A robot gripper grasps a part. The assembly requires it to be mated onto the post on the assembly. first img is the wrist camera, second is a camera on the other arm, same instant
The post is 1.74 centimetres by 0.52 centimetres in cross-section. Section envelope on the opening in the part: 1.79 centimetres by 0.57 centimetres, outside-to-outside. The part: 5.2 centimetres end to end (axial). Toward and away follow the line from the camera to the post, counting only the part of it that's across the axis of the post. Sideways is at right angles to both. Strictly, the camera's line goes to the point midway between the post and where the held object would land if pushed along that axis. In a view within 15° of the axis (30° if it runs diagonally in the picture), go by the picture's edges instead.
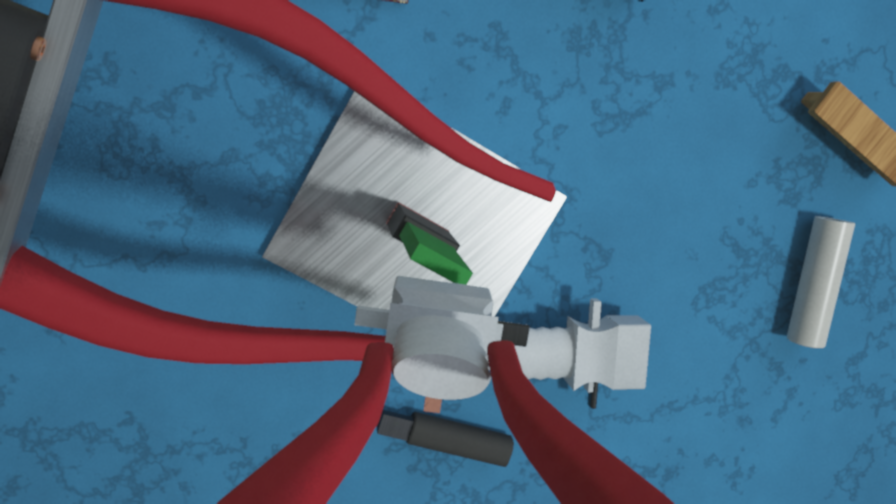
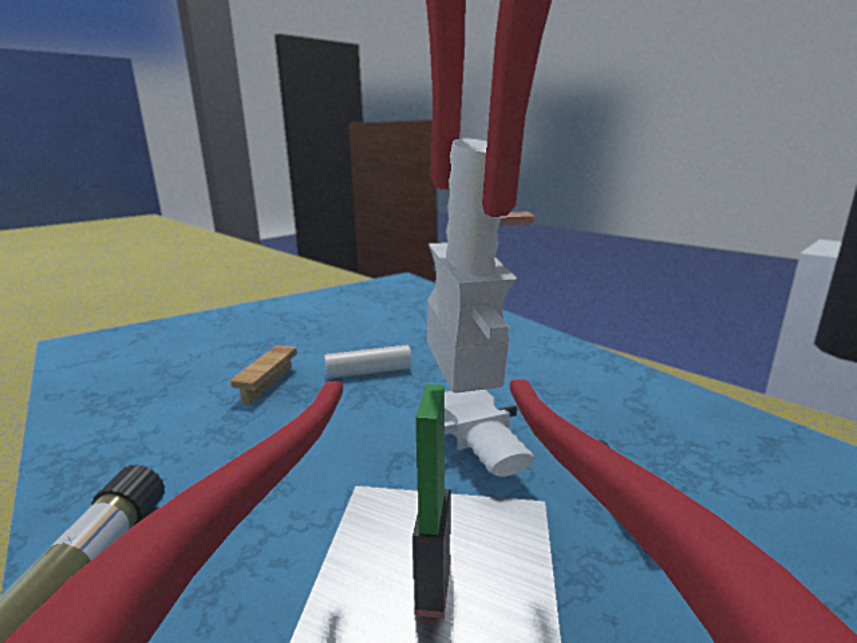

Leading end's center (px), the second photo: (462, 362)
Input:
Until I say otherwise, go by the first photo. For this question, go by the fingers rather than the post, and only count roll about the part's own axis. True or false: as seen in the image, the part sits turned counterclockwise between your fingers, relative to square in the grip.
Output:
False
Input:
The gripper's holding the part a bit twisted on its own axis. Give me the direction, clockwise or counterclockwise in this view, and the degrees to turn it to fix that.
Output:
Counterclockwise, 9°
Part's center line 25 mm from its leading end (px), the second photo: (469, 270)
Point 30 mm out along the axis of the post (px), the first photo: (459, 294)
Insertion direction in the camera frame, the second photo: [0.01, 0.94, 0.35]
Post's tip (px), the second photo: (430, 400)
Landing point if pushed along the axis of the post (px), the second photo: (462, 397)
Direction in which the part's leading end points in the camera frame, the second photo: [-0.03, 0.89, 0.46]
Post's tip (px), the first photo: (442, 266)
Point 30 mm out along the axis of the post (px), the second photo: (429, 287)
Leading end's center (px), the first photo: (440, 304)
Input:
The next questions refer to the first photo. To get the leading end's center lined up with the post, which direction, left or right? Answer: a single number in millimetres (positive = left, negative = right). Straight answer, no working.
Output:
-5.4
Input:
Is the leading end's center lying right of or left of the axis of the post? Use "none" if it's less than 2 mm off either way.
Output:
Left
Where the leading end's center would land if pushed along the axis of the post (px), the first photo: (435, 294)
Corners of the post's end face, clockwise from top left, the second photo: (425, 383), (444, 384), (436, 418), (415, 417)
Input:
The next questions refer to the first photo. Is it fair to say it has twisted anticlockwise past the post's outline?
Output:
Yes
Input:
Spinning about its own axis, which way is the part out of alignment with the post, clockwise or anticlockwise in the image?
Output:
It's out anticlockwise.
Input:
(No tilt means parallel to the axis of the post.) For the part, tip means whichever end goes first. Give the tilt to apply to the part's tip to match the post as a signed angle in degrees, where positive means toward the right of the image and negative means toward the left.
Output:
-6°
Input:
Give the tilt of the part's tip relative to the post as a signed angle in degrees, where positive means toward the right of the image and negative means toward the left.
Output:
+6°
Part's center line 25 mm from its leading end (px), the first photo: (440, 333)
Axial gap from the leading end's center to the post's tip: 9.9 mm
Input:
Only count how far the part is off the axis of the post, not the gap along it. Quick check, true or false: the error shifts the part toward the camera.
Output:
False
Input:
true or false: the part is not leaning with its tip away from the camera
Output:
false
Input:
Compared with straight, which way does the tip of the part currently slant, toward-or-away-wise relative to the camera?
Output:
Away from the camera
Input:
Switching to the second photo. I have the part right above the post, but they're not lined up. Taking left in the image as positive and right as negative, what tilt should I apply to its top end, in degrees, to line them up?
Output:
3°
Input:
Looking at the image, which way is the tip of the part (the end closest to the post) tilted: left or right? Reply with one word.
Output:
left
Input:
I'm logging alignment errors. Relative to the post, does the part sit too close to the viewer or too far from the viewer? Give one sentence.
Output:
It sits too far from the viewer.
